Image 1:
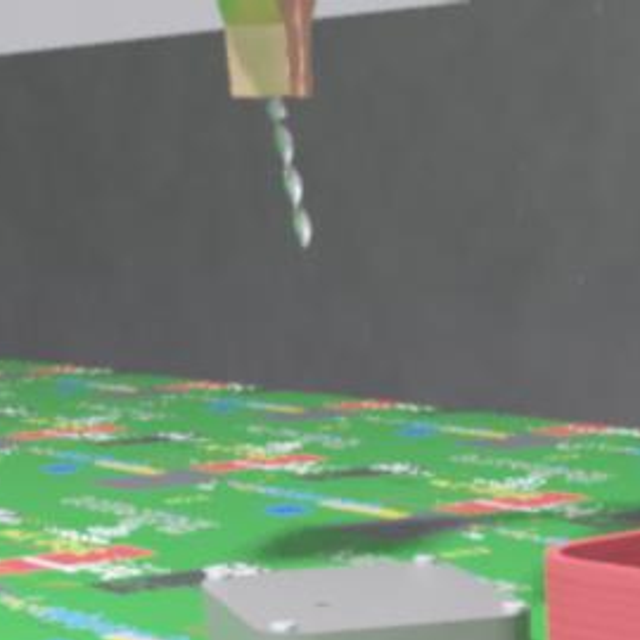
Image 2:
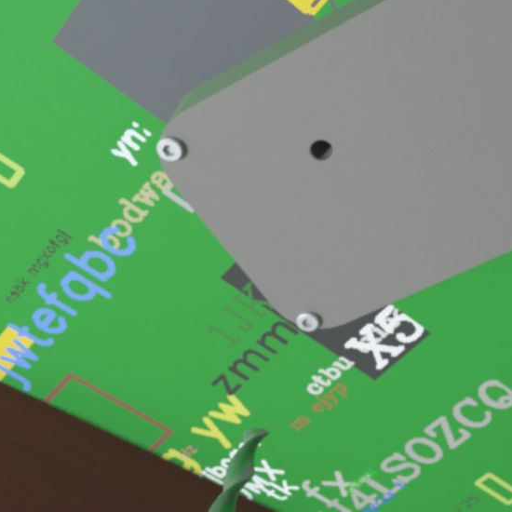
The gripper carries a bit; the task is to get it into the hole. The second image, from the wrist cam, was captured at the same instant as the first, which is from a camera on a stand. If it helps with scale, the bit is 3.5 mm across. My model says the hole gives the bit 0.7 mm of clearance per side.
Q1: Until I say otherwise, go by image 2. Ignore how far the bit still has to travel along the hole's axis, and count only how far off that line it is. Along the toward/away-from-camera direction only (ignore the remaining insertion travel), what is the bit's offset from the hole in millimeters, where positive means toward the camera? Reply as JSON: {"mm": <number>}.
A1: {"mm": -0.6}

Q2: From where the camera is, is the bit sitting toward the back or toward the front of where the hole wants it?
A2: back

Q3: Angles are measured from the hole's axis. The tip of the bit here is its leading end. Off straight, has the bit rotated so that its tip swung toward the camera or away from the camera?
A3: Away from the camera

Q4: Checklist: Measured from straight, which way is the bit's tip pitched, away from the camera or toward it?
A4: The tip is pitched 7° away from the camera.

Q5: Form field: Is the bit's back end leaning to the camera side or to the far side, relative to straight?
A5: The back end leans 7° to the camera side.

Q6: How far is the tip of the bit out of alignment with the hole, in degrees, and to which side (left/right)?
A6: 6 degrees, right

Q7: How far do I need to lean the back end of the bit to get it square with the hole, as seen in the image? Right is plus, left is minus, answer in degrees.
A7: 6°

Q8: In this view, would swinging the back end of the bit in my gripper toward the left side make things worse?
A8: Yes
